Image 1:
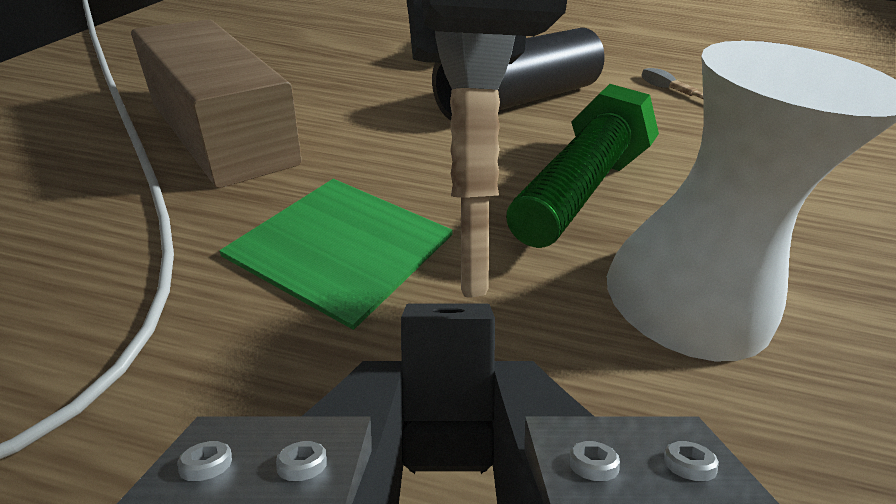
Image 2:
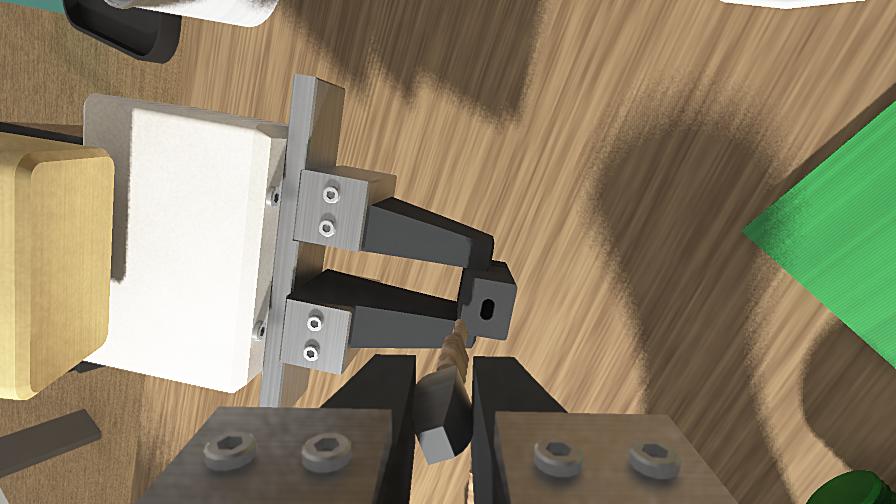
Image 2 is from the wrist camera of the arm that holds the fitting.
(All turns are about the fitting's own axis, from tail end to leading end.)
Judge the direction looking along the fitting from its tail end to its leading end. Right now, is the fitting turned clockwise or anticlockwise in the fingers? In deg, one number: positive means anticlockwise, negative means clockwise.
21
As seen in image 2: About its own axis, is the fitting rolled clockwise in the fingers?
no
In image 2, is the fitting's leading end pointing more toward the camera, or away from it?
away
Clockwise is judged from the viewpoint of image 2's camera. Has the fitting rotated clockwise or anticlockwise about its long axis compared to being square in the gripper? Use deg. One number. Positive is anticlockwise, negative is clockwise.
21
